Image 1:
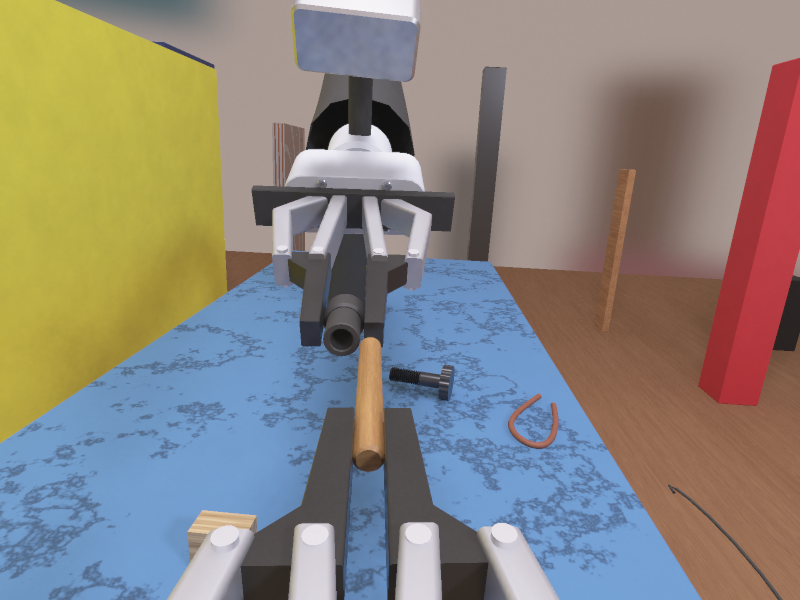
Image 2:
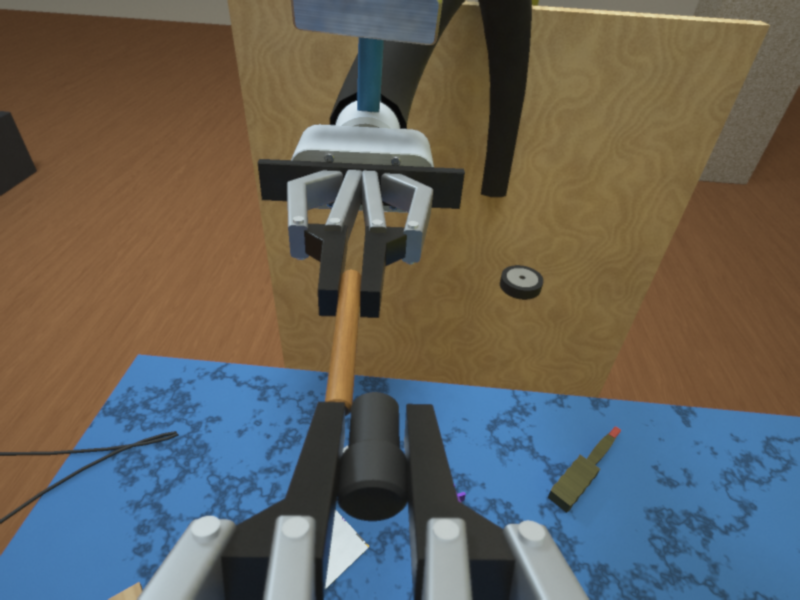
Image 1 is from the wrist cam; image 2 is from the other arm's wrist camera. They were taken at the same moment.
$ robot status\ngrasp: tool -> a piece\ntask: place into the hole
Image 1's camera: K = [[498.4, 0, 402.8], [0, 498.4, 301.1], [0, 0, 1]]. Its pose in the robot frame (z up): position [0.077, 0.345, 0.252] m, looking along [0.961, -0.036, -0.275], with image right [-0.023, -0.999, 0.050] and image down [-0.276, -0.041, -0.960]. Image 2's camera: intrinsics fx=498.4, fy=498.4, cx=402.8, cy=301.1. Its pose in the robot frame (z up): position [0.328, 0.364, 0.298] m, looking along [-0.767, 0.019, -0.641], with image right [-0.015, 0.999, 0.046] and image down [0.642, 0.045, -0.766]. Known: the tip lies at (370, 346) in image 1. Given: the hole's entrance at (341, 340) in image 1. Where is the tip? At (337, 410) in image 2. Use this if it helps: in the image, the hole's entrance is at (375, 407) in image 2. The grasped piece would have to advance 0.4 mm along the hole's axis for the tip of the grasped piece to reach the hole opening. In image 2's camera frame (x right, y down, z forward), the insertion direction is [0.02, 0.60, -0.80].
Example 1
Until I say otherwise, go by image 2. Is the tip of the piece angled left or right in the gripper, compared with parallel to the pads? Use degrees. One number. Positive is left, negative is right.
0
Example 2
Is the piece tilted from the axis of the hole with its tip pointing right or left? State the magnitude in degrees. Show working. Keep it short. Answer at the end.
Tip at (337, 410)
50 mm back along its center line: (349, 300)
If it were straight, that would be at (349, 301)
The difference has a component of 0.3 px left
At about 2.84 px/mm, that's 0.3 / 2.84 = 0.1 mm
Its rear end leans asin(0.1 / 50) = 0° that way
Answer: 0 degrees
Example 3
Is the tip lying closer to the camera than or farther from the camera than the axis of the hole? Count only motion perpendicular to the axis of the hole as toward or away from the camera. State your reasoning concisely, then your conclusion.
Image 2: tip at (337, 410), hole at (375, 407)
Image 1: tip at (370, 346), hole at (341, 340)
Let g be the gap along the axis, d the offset away from image 2's camera, and s the offset to the right in image 2
s ≈ -10.1 mm
In image 2 it looks -1.0 mm out along the axis: 0.75 g - 0.66 d - 0.03 s = -1.0
In image 1 it looks 0.7 mm out along the axis: 0.41 g + 0.9 d + 0.17 s = 0.7
Solving: g = 0.4 mm, d = 2.5 mm
Answer: Farther
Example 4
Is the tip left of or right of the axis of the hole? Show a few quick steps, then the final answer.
Tip at (337, 410), hole at (375, 407)
Gap along the axis ≈ 0.4 mm
Pushed straight in, it lands at (337, 411)
Its miss has a component of 37.2 px left
Scale that way ≈ 3.69 px/mm
Offset = 37.2 / 3.69 = 10.1 mm
Answer: Left
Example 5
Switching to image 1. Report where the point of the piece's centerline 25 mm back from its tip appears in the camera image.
(369, 379)
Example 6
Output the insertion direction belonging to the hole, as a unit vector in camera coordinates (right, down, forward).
[-0.05, -0.33, 0.94]
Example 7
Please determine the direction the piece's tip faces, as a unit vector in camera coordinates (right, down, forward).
[-0.06, -0.33, 0.94]
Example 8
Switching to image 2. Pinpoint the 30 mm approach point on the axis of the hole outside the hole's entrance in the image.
(377, 335)
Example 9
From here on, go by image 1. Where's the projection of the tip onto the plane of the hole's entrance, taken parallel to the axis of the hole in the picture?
(370, 345)
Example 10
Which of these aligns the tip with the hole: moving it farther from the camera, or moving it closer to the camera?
Closer
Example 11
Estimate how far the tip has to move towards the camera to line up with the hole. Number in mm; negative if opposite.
1.3
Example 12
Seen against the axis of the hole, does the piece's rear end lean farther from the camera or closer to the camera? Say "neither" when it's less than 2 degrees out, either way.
neither
